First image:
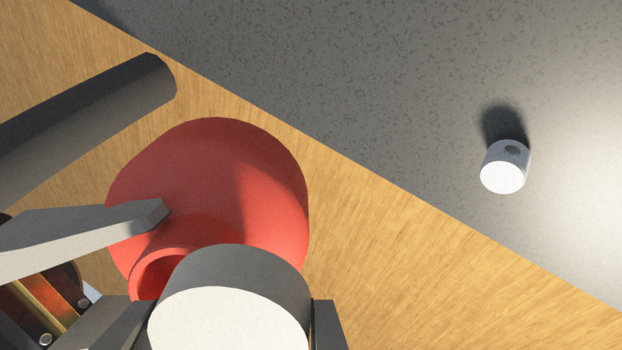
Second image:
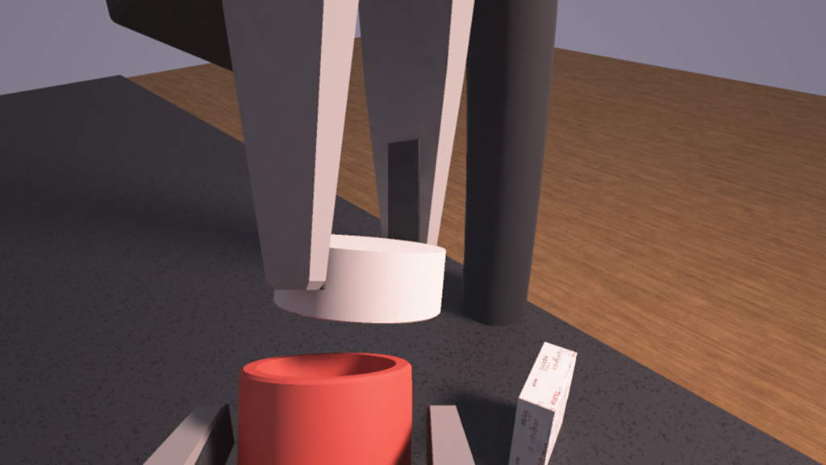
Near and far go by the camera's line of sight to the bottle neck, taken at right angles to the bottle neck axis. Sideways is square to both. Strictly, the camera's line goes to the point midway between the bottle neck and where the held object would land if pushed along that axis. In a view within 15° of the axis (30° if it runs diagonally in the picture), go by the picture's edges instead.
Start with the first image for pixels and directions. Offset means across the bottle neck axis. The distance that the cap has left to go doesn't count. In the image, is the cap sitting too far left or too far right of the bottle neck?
Right
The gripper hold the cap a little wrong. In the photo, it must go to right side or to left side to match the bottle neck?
Left side
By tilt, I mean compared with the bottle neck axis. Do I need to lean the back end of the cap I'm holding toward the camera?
Yes.
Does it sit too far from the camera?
No.
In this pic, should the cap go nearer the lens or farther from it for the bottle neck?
Farther
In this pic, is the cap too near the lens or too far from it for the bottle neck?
Too near
